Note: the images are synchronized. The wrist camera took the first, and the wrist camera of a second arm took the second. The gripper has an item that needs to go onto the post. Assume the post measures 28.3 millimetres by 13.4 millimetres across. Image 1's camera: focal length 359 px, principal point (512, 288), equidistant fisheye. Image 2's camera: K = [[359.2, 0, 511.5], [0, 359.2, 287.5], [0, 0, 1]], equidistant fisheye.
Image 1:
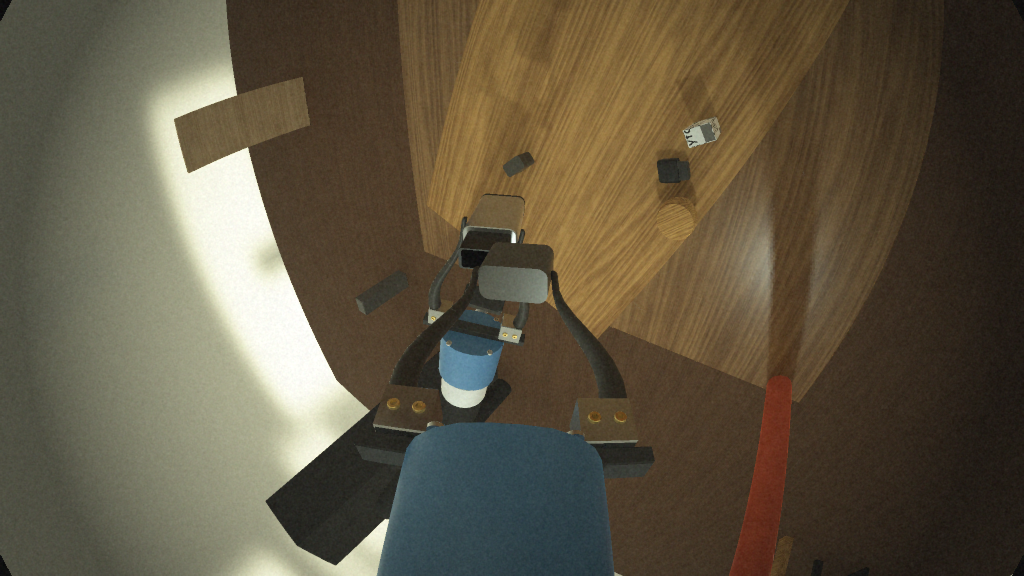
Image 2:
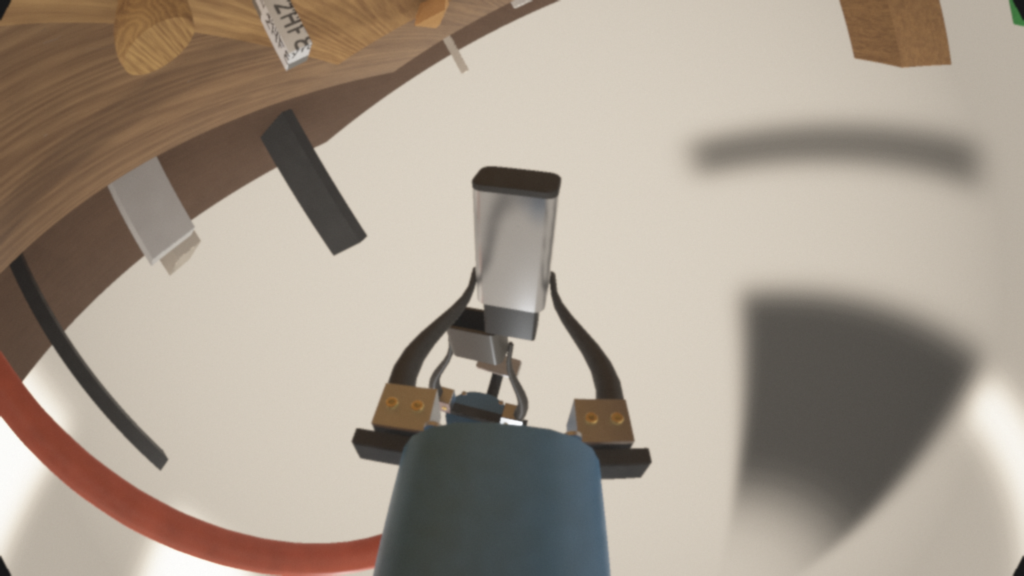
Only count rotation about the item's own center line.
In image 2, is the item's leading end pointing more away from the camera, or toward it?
toward

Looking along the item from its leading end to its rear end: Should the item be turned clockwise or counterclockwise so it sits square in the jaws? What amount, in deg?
counterclockwise, 5°

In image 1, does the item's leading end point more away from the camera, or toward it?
away
